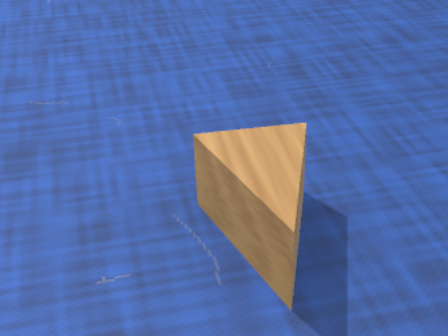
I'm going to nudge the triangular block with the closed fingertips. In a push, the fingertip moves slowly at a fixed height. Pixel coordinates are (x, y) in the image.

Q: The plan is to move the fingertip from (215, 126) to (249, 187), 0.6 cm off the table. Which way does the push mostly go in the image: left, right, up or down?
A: down

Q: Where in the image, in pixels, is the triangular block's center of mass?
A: (262, 195)

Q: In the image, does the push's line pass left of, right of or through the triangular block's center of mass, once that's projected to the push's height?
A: Through it

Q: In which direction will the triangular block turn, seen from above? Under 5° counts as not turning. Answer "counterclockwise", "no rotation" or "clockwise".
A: no rotation
